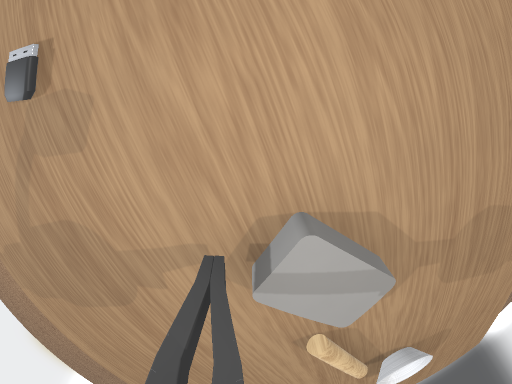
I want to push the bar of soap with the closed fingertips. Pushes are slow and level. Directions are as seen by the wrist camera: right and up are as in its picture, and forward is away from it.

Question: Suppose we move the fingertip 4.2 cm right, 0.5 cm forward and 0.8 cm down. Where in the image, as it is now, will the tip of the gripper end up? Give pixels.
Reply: (283, 275)

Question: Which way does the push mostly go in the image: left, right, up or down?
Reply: right

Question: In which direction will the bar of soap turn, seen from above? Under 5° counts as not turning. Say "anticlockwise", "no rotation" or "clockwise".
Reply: no rotation

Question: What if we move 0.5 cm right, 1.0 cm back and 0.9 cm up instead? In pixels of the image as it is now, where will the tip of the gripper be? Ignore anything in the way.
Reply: (220, 254)

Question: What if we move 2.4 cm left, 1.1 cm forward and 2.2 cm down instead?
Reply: (185, 287)

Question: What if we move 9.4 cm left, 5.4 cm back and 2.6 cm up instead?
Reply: (29, 225)
